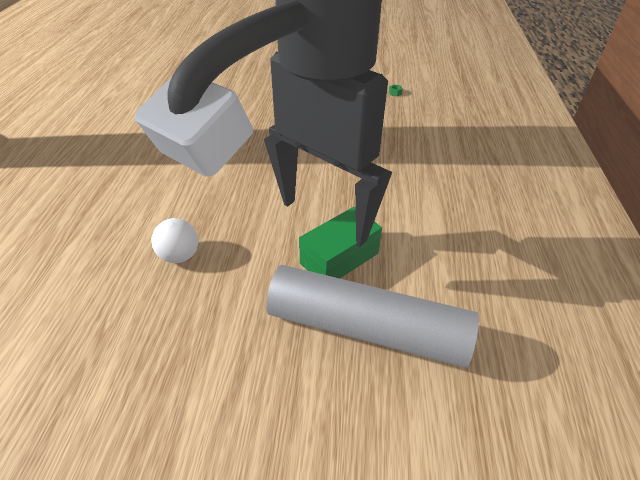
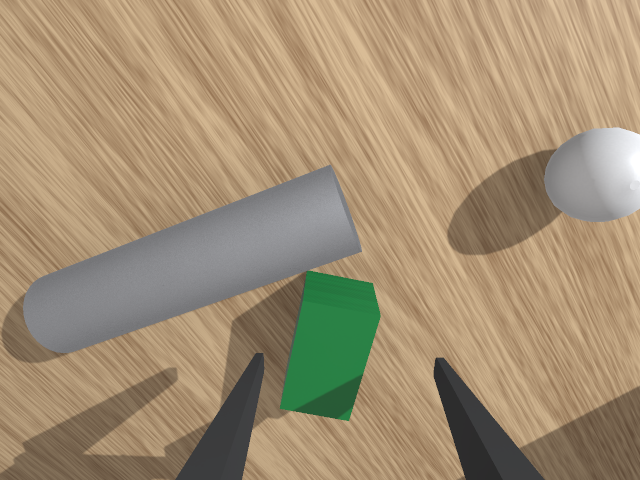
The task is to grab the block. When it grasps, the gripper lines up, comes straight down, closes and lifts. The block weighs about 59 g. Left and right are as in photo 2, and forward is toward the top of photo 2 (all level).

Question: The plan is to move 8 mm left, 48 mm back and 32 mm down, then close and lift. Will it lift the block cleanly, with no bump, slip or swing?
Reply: No.

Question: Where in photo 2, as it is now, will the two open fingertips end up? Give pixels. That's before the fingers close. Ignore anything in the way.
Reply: (264, 396) and (394, 399)

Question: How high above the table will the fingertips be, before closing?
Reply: 13 mm

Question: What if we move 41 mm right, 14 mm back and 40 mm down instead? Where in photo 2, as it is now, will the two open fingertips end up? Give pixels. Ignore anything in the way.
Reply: (355, 334) and (490, 338)

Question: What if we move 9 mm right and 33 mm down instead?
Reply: (294, 318) and (435, 321)
